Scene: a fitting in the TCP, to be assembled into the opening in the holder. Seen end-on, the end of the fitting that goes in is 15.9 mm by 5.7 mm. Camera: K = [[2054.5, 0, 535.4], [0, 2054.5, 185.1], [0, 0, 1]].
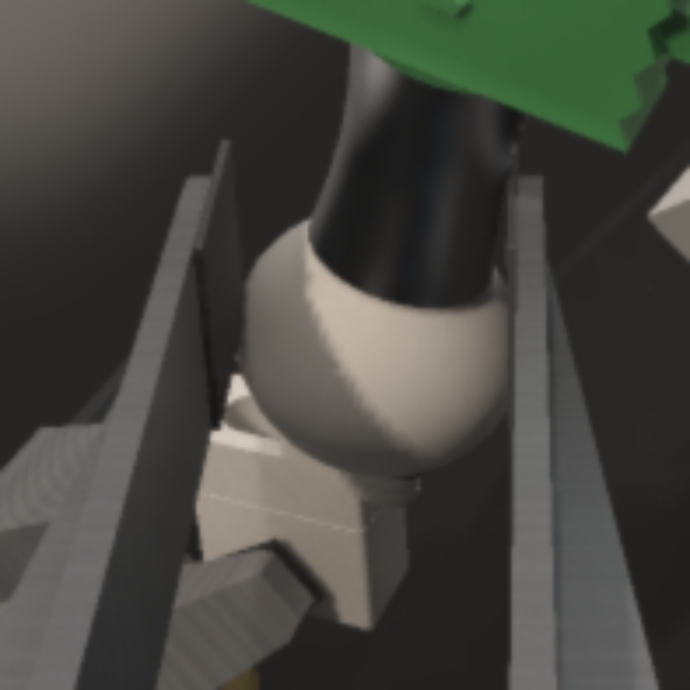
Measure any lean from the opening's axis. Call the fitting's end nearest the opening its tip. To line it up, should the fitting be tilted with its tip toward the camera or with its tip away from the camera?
Tilt it 6° with its tip toward the camera.

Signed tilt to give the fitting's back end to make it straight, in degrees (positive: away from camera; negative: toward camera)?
+6°

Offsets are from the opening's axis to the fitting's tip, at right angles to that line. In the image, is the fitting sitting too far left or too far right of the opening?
Right

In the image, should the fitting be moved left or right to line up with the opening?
Left

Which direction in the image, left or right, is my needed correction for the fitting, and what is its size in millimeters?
Left, 6 mm

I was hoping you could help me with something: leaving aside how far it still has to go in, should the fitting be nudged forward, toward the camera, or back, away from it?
back

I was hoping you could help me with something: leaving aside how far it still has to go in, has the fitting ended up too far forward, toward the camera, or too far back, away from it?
forward

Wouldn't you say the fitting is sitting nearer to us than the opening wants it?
Yes

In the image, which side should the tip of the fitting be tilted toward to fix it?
Right

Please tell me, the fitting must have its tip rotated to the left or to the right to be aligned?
To the right.

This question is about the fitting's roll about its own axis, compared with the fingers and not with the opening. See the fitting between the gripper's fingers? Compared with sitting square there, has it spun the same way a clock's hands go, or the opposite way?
It has spun the same way as a clock's hands, by 20°.
